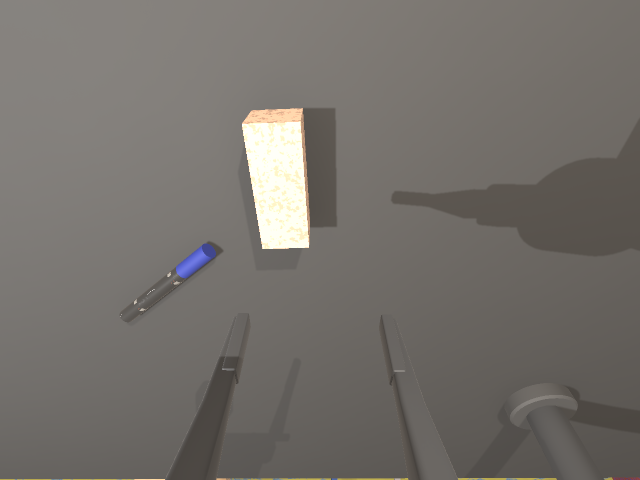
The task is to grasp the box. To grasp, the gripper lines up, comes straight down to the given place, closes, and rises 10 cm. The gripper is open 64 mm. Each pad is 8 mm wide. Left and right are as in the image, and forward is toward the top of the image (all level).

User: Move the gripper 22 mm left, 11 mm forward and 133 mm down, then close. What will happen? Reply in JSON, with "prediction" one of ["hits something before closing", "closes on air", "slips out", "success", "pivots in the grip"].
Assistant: {"prediction": "success"}

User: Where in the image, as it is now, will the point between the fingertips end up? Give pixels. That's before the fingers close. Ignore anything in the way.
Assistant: (289, 185)

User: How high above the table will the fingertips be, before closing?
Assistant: 18 mm

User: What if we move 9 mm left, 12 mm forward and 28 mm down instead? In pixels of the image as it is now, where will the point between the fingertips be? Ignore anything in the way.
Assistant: (299, 266)

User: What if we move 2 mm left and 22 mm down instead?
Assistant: (310, 290)
